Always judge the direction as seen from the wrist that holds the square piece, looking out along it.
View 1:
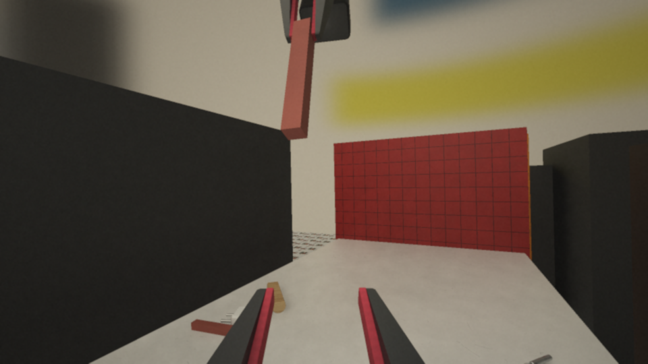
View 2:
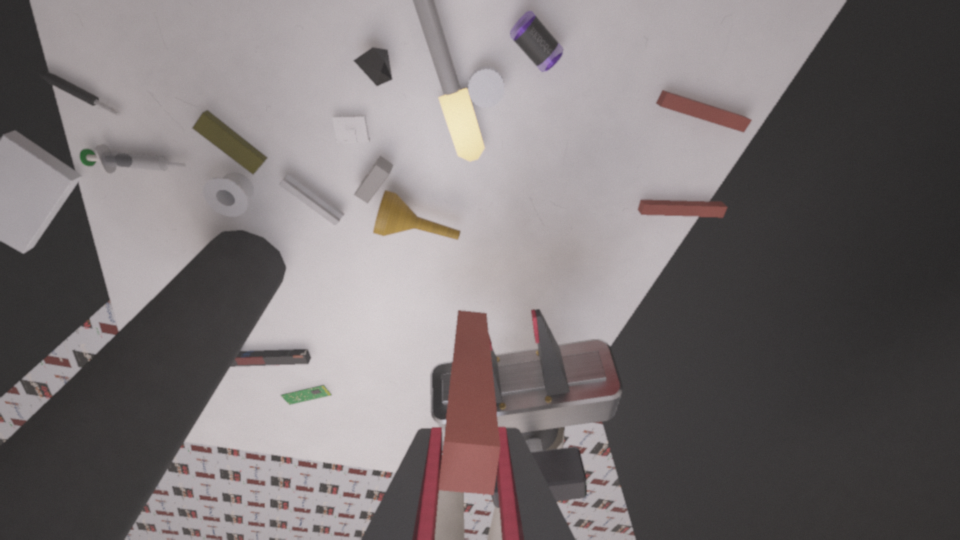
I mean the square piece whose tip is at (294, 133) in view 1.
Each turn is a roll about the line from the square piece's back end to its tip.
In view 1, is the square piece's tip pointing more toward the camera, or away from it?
Toward

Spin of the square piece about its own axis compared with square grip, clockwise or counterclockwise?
Clockwise

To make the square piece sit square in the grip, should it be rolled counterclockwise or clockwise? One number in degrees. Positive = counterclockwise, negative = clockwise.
+6
